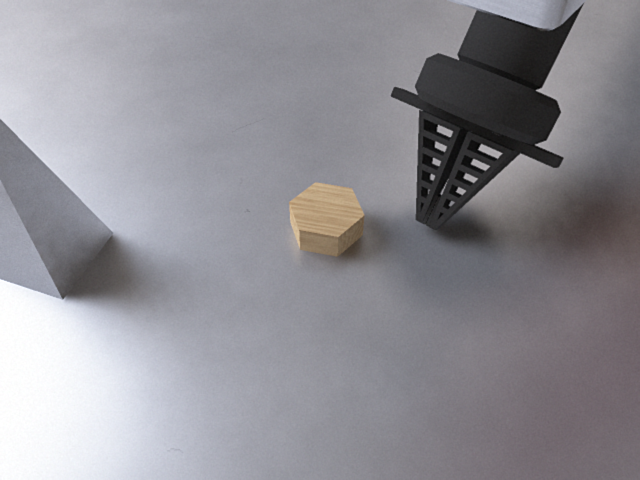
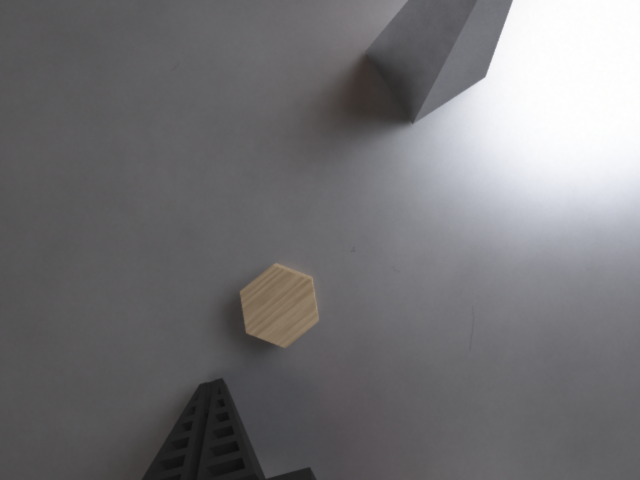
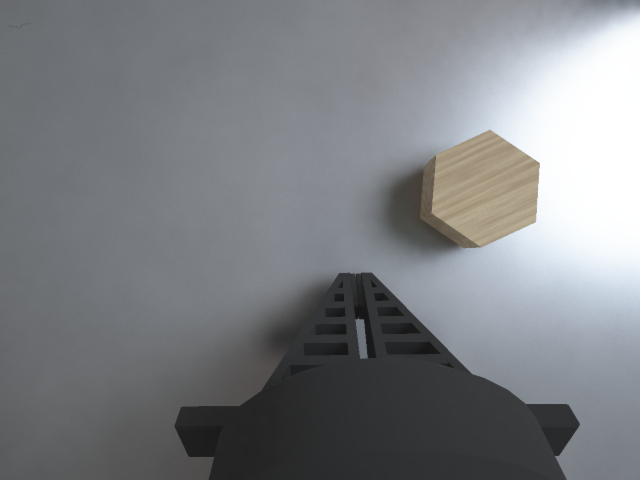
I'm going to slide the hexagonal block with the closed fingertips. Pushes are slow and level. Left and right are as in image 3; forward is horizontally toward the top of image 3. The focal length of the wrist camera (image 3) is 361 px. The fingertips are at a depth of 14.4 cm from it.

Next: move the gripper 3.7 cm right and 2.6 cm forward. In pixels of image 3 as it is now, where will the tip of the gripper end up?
[447, 213]

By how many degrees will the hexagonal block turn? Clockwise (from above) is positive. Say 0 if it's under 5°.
0

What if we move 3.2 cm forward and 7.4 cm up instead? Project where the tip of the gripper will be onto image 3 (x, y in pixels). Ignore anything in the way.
[381, 140]

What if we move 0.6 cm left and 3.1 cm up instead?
[344, 286]
